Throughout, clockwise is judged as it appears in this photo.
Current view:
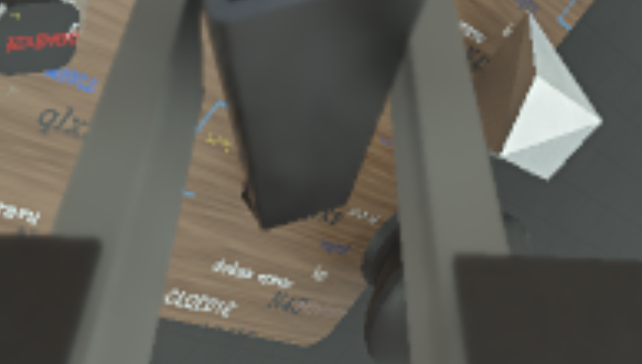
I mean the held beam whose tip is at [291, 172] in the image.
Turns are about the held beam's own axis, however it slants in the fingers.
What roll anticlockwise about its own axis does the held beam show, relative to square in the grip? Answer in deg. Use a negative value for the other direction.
19
